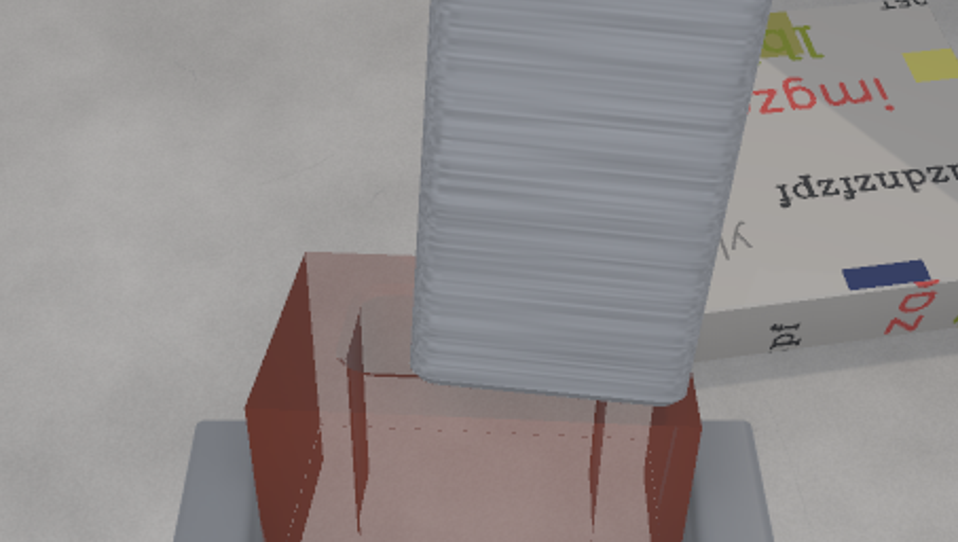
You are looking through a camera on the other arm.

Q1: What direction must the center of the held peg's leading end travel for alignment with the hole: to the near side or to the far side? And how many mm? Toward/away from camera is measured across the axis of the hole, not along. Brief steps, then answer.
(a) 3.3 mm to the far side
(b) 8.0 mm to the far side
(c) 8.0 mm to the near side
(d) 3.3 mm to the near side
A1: Leading end at [546, 361], hole at [480, 329]
Gap along the axis ≈ 1.9 mm
Pushed straight in, it lands at [545, 380]
Its miss has a component of 49.1 px to the near side
Scale that way ≈ 6.12 px/mm
Offset = 49.1 / 6.12 = 8.0 mm
=> b
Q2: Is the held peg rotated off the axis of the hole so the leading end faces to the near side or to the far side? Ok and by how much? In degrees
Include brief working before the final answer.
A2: If it were straight, the held peg would be seen about 59° from end-on
It's seen about 63° from end-on
Its back end leans 63 - 59 = 4° to the far side, so its leading end points to the near side
=> near side, 4°
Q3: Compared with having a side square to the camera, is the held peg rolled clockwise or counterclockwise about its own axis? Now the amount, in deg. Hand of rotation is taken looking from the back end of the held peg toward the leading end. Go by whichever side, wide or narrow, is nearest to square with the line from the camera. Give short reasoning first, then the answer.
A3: Across its leading end, its midline runs from [424, 349] to [668, 373]
Square to the camera, that would run from [425, 345] to [669, 376]
So it's rolled about 4° counterclockwise
=> counterclockwise, 4°
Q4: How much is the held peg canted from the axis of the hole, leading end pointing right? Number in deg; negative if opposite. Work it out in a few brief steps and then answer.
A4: Leading end at [546, 361]
20 mm back along its center line: [580, 108]
If it were straight, that would be at [562, 113]
The difference has a component of 18.5 px right
At about 14.26 px/mm, that's 18.5 / 14.26 = 1.3 mm
Its back end leans asin(1.3 / 20) = 4° that way, so its leading end points left
=> -4
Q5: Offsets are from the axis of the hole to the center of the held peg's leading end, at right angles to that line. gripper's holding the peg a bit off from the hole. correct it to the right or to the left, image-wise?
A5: to the left
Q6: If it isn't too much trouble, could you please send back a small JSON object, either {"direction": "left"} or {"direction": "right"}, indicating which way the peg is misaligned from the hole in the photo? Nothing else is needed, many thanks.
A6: {"direction": "right"}
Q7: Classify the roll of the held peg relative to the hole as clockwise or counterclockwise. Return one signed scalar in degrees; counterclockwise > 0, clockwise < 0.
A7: 0
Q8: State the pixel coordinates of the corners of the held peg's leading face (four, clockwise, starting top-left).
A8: [430, 318], [662, 341], [676, 408], [417, 382]
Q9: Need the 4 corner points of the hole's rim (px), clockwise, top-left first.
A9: [363, 286], [606, 295], [612, 378], [340, 366]
